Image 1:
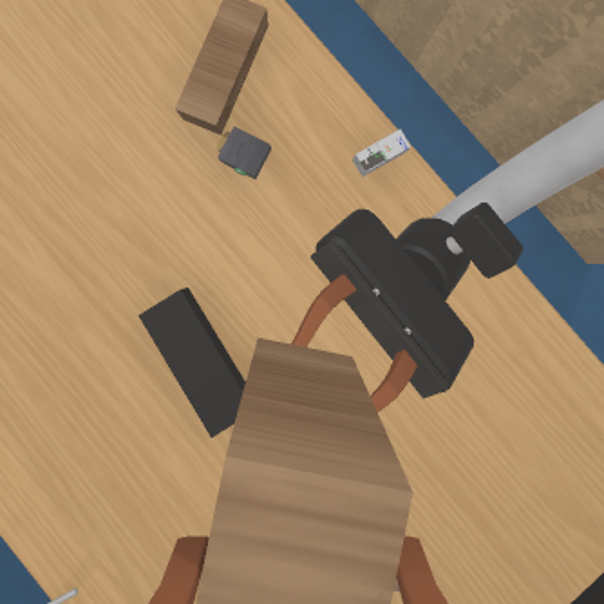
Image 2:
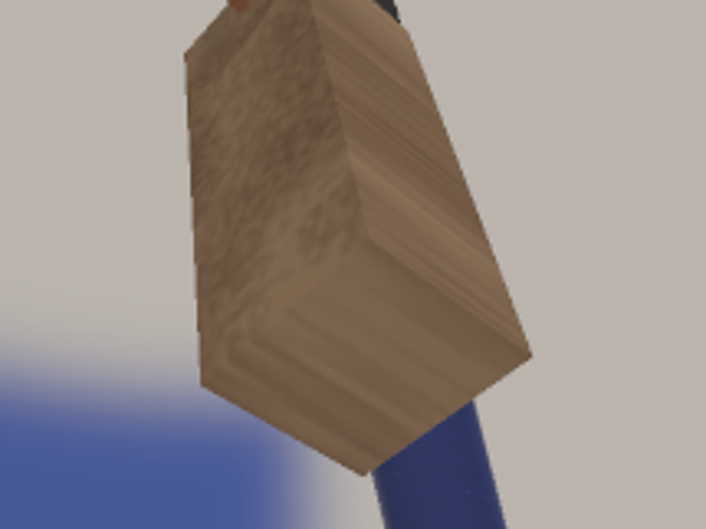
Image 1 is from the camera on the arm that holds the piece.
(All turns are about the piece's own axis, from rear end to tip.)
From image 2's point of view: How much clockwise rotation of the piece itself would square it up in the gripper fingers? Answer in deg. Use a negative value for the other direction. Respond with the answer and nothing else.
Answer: 11

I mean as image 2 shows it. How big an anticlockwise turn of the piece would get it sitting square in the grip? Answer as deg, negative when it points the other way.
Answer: -11

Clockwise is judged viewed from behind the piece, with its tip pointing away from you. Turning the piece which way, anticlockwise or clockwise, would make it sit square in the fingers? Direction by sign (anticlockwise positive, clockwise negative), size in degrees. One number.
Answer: 11
